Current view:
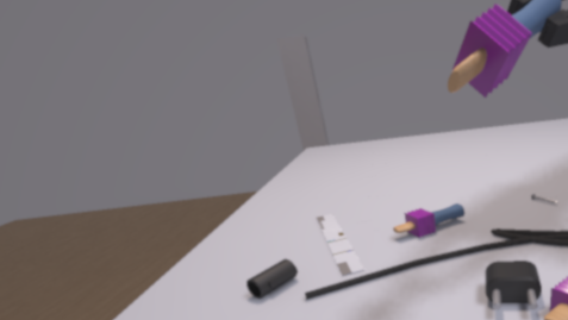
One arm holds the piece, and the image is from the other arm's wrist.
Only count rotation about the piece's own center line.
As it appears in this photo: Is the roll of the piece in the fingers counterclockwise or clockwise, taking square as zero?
Clockwise
